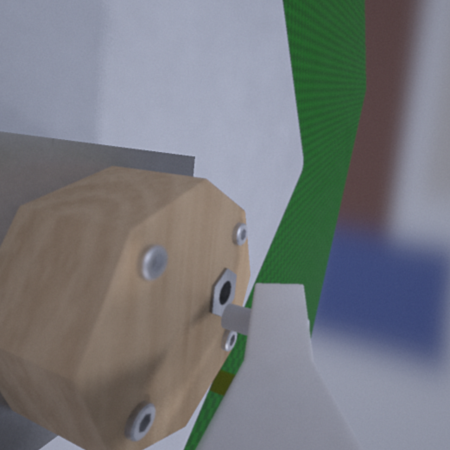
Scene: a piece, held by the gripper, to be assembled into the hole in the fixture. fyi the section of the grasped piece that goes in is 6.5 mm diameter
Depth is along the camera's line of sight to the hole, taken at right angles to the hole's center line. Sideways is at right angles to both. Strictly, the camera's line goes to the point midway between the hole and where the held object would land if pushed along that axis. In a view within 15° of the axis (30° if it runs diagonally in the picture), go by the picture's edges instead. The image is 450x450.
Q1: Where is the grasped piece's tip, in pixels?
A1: (227, 315)
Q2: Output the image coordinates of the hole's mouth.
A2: (225, 292)
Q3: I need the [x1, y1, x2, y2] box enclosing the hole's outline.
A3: [219, 280, 231, 305]
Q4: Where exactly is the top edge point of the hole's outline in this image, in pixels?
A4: (229, 280)
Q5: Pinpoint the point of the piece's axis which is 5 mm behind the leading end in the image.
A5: (243, 320)
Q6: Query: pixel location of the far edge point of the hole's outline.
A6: (230, 294)
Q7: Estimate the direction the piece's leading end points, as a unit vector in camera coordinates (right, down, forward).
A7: [-0.93, -0.14, 0.34]
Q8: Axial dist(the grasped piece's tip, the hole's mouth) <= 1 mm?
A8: no
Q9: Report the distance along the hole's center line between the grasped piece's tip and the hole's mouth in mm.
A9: 3.1 mm
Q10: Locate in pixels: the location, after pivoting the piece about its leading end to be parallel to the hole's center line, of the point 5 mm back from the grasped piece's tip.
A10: (243, 320)
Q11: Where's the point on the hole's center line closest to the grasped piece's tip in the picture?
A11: (235, 295)
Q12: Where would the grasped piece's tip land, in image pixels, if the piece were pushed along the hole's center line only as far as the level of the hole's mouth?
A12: (217, 312)
